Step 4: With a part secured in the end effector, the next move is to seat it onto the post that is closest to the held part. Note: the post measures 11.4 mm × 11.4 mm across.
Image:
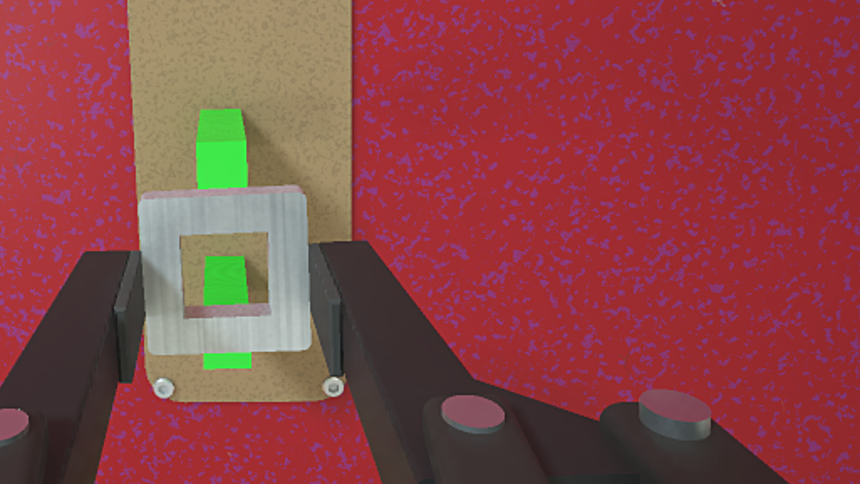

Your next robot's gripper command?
It's lined up and straight, so guide it straight on.
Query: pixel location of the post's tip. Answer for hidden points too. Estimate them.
(221, 166)
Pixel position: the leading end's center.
(224, 264)
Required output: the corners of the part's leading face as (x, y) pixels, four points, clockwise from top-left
(140, 191), (302, 184), (307, 336), (150, 341)
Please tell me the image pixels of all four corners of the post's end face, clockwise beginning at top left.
(196, 142), (246, 141), (247, 189), (197, 191)
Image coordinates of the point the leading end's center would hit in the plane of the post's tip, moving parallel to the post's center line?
(222, 166)
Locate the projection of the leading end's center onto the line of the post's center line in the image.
(224, 264)
